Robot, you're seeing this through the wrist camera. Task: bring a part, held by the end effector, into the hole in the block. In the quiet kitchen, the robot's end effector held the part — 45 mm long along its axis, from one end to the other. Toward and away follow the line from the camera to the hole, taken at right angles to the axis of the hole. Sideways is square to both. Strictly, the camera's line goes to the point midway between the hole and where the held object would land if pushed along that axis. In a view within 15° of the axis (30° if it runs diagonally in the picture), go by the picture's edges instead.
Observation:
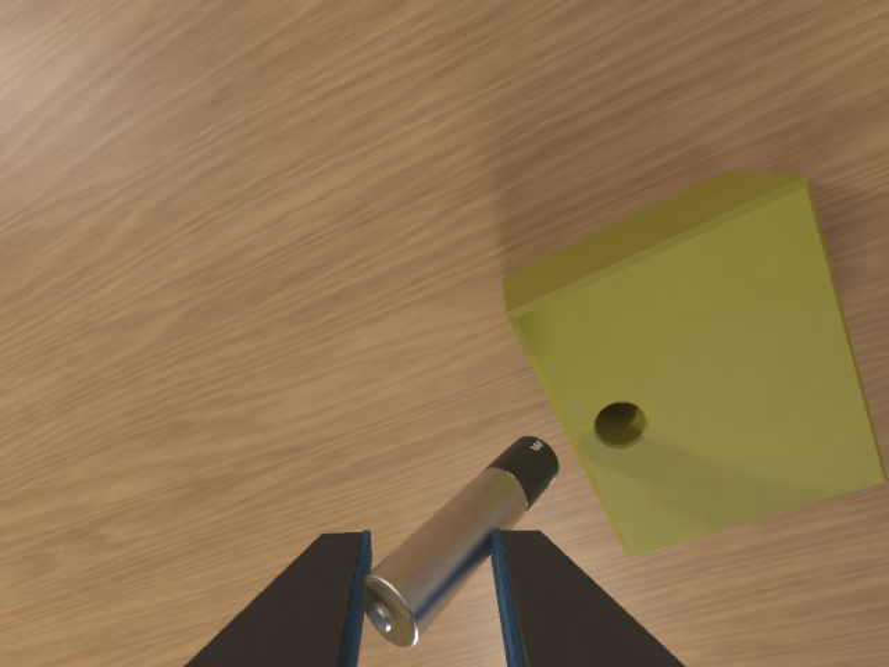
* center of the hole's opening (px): [621, 425]
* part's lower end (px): [535, 459]
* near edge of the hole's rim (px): [615, 404]
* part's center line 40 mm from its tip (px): [405, 592]
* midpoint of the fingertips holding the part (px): [431, 543]
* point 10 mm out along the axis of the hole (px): [634, 451]
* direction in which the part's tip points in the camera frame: [0.60, -0.26, 0.75]
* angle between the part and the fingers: 38 degrees
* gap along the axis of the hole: 12.1 mm
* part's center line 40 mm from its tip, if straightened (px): [565, 654]
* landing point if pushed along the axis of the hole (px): [530, 427]

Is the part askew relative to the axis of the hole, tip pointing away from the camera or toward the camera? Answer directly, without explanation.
away

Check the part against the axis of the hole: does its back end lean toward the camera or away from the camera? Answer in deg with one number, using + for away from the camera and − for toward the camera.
-14

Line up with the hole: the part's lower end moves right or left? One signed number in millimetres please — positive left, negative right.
-19.0

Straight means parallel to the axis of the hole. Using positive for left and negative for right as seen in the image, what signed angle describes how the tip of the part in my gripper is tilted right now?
-29°

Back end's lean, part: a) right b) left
b
